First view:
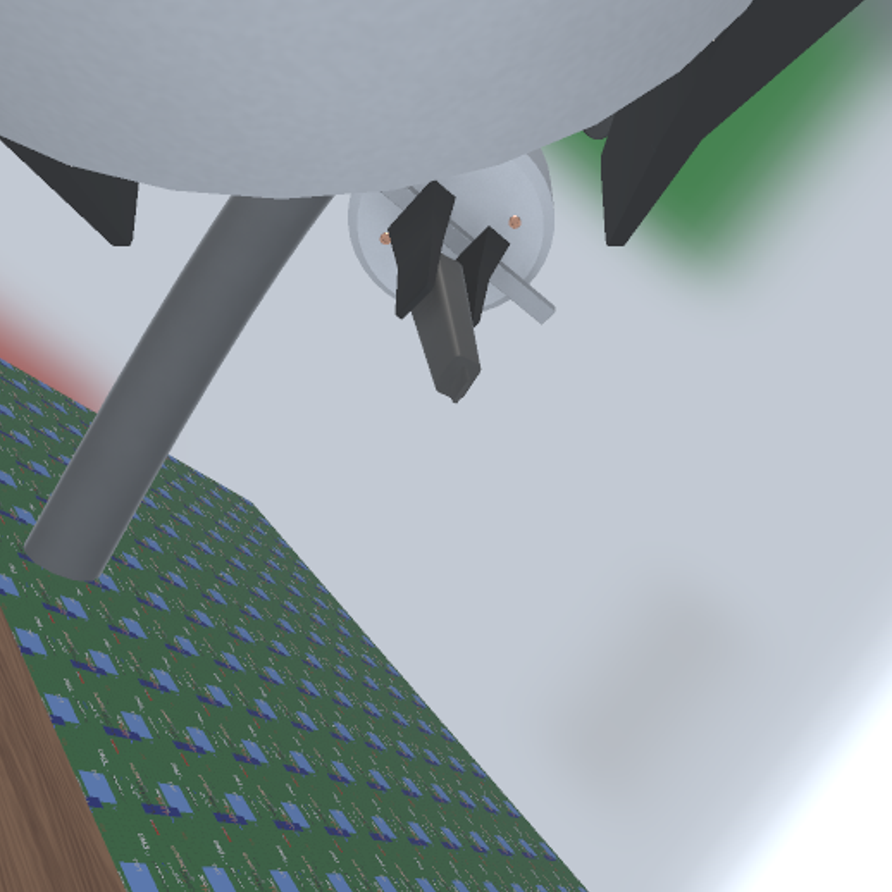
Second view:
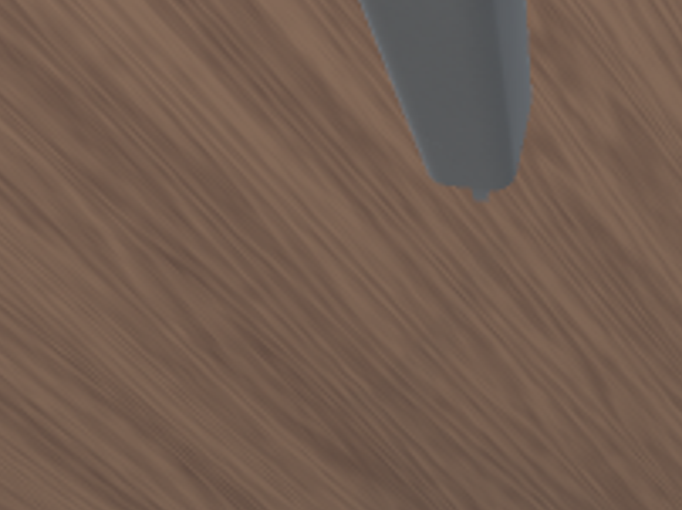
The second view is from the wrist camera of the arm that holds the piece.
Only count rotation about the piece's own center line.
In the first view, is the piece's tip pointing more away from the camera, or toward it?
Toward

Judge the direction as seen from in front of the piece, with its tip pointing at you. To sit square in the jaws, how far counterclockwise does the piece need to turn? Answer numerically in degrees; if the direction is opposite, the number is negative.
-10

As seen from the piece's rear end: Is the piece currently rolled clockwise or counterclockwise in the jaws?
Clockwise

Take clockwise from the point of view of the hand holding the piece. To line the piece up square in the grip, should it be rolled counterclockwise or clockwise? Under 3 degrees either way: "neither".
Counterclockwise
